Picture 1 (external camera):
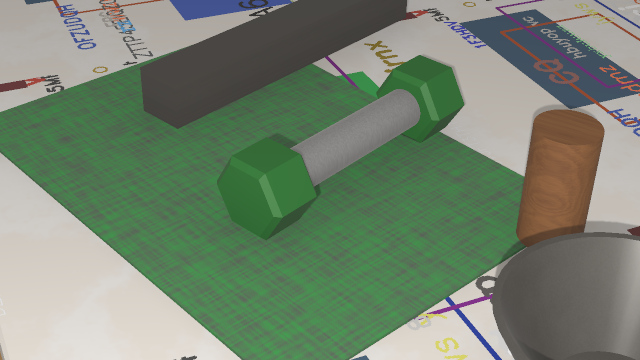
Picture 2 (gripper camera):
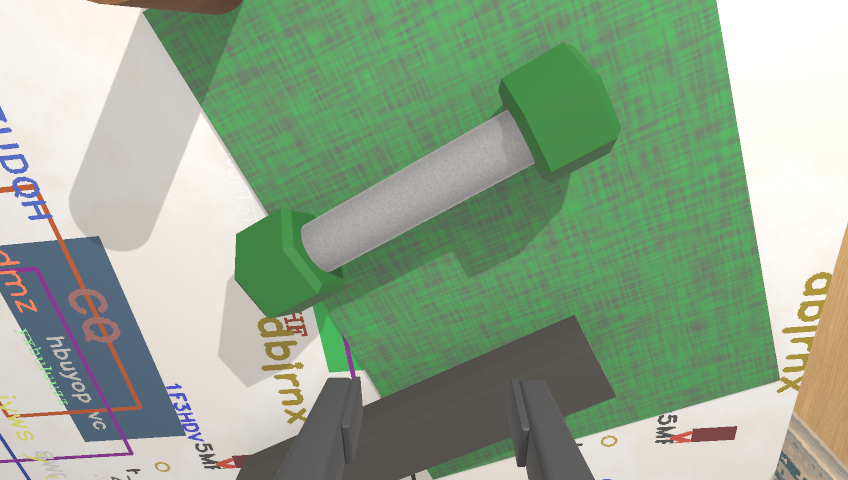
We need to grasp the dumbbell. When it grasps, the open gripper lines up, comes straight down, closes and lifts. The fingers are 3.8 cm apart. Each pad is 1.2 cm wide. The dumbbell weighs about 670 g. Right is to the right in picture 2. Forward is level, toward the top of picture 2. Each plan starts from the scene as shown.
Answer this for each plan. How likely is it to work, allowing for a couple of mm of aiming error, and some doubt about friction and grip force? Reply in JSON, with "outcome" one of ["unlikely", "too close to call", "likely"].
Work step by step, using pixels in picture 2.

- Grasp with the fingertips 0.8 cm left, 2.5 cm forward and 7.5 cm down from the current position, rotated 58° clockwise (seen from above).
Open fingertips: (389, 165) and (442, 243)
Their height above the table: 3.8 cm
Way in: clear.
Between the pads: nothing. They close 0.6 cm short of it.
Answer: {"outcome": "unlikely"}

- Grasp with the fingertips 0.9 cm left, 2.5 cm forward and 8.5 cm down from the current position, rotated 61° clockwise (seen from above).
Open fingertips: (391, 157) and (437, 235)
Their height above the table: 2.8 cm
Way in: clear.
The fingers overlap it by 0.5 cm from their tips.
They meet a corner or a slope.
That's too steep for friction to hold.
Answer: {"outcome": "unlikely"}

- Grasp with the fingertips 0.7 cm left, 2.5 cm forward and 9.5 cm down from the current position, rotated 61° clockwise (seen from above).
Open fingertips: (397, 151) and (441, 226)
Their height above the table: 1.8 cm
Way in: clear.
The fingers overlap it by 1.5 cm from their tips.
Width at the pads: 2.3 cm
Once gripped, the pads press on it head-on.
Weight: about 670 g
Center of mass: (413, 195), 0.3 cm horizontally from the middle of where it's gripped
The pads can hold that.
Answer: {"outcome": "likely"}
